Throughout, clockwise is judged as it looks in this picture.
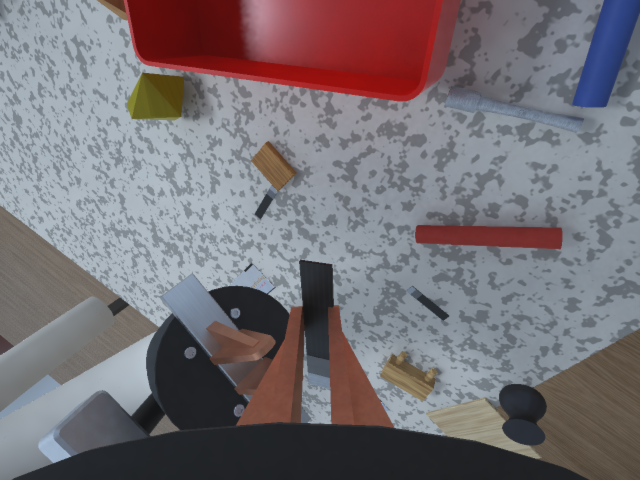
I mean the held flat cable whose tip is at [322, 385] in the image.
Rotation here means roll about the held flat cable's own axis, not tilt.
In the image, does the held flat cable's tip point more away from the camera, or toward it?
Away
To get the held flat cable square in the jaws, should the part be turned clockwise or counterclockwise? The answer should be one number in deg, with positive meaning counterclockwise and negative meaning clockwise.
+19
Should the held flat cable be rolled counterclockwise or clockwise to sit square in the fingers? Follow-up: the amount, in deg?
19° counterclockwise
